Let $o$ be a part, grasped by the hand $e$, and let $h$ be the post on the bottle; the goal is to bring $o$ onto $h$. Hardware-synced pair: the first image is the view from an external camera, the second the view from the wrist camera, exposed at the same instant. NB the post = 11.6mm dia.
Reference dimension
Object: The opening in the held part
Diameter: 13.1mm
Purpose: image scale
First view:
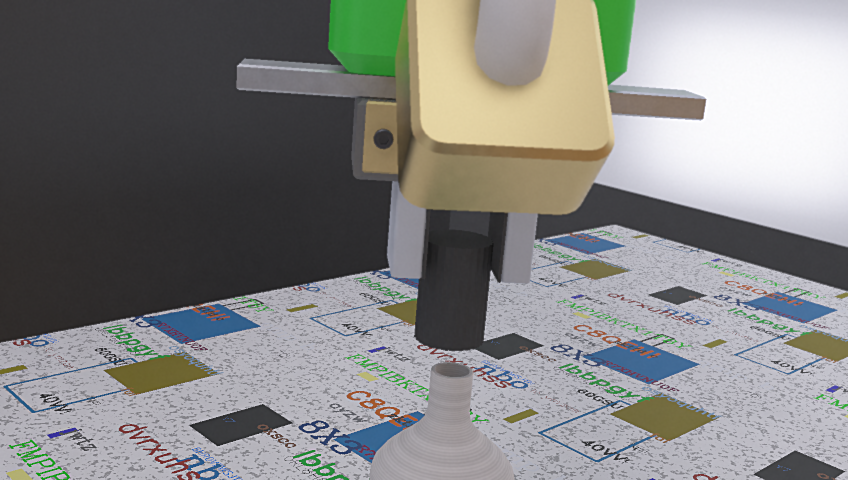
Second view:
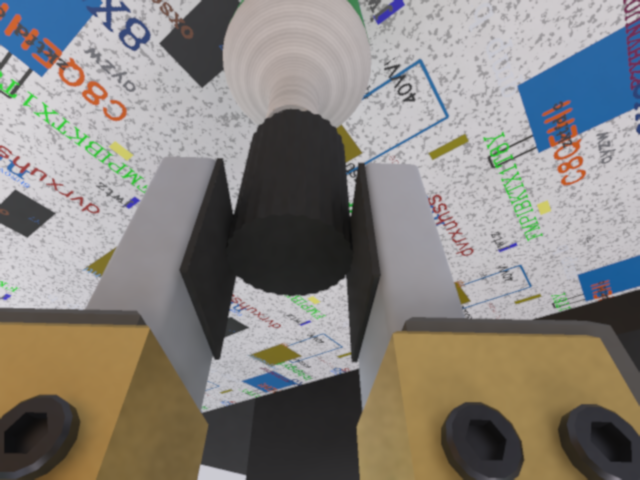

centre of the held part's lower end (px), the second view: (297, 153)
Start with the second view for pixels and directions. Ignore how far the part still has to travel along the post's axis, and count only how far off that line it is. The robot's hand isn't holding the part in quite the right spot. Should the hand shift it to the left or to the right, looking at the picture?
It should shift it to the left.
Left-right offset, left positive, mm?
-1.7 mm
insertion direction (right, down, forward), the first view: [-0.08, 0.96, 0.27]
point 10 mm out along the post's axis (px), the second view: (288, 155)
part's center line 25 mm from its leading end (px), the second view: (290, 246)
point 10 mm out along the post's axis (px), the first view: (455, 335)
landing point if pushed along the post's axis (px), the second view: (299, 129)
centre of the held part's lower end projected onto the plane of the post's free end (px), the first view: (445, 370)
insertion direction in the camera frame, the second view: [0.01, -0.73, 0.68]
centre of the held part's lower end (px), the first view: (448, 338)
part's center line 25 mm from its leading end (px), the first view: (456, 249)
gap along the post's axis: 9.2 mm
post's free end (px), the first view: (452, 370)
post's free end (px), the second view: (291, 129)
